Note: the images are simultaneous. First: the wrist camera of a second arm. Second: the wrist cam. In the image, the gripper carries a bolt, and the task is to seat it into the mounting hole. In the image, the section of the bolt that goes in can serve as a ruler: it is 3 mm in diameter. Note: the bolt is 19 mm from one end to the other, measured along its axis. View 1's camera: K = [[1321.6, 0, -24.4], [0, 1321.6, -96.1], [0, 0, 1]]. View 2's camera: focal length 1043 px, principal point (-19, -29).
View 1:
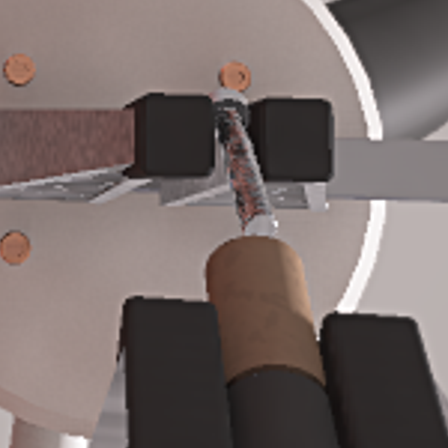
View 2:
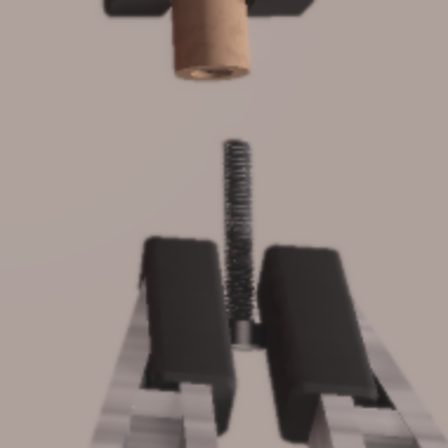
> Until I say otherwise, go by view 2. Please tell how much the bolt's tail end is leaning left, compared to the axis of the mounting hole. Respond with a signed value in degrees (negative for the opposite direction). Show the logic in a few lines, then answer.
Tip at (236, 142)
10 mm back along its center line: (238, 245)
If it were straight, that would be at (243, 246)
The difference has a component of 5.0 px left
At about 10.7 px/mm, that's 5.0 / 10.7 = 0.5 mm
Its tail end leans asin(0.5 / 10) = 3° that way, so its tip points right
=> 3
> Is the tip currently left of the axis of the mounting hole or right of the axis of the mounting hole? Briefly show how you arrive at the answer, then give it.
Tip at (236, 142), mounting hole at (212, 73)
Gap along the axis ≈ 7.5 mm
Pushed straight in, it lands at (232, 68)
Its miss has a component of 20.3 px right
Scale that way ≈ 9.98 px/mm
Offset = 20.3 / 9.98 = 2.0 mm
=> right
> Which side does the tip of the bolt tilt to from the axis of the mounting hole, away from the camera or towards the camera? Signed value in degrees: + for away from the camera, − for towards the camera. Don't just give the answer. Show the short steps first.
If it were straight, the bolt would be seen about 82° from end-on
It's seen about 76° from end-on
Its tail end leans 82 - 76 = 6° towards the camera, so its tip points away from the camera
=> 6
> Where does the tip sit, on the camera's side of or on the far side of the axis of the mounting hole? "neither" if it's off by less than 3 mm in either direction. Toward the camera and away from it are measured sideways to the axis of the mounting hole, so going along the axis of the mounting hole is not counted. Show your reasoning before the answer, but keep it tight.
View 2: tip at (236, 142), mounting hole at (212, 73)
View 1: tip at (260, 229), mounting hole at (253, 271)
Let g be the gap along the axis, d the offset away from view 2's camera, and s the offset to the right in view 2
s ≈ 2.0 mm
In view 2 it looks 6.9 mm out along the axis: 0.98 g + 0.21 d = 6.9
In view 1 it looks 3.4 mm out along the axis: 0.7 g + 0.65 d - 0.29 s = 3.4
Solving: g = 7.4 mm, d = -1.9 mm
=> neither
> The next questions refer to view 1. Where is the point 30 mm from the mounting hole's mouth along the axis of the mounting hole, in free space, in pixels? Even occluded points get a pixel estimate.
(220, 56)
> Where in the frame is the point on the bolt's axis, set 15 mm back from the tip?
(230, 131)
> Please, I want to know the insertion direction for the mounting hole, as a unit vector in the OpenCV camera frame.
[-0.07, 0.48, -0.88]
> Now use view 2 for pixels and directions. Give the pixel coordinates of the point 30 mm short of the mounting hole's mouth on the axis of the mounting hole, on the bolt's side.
(230, 383)
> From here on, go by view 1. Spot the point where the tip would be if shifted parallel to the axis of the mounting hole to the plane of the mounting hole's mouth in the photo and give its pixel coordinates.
(270, 293)
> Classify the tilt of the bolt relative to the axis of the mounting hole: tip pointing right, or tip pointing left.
right
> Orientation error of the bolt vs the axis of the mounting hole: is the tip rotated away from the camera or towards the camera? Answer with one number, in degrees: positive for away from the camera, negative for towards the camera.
-4
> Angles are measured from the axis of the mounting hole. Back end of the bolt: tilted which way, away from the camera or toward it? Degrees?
Away from the camera, 4°
